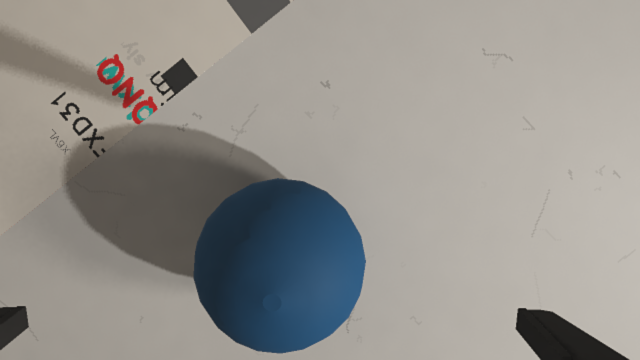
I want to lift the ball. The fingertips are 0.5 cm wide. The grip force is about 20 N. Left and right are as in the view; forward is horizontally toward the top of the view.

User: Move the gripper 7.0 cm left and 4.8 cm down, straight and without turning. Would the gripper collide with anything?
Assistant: Yes
